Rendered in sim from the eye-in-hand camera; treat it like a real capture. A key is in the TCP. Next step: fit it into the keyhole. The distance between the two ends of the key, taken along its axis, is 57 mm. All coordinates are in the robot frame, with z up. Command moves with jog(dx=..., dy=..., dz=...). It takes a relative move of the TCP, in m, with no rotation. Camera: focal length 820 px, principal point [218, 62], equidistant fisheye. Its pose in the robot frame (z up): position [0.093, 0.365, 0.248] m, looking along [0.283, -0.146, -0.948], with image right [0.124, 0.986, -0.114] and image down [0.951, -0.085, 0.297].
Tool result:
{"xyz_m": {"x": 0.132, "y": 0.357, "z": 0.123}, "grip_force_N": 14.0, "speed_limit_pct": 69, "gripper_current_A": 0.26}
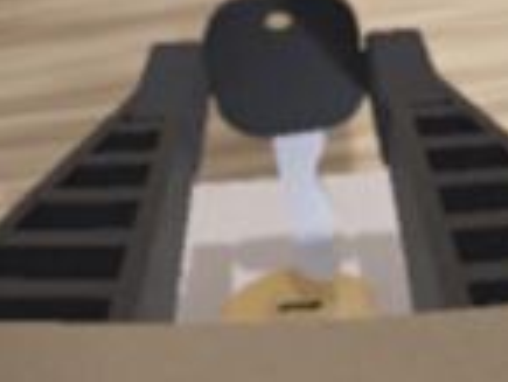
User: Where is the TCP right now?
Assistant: {"x": 0.132, "y": 0.357, "z": 0.123}

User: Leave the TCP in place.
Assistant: jog(dx=0.000, dy=0.000, dz=0.000)

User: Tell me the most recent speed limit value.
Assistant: 69%

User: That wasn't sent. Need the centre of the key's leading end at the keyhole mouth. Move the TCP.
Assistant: jog(dx=0.009, dy=-0.005, dz=-0.004)
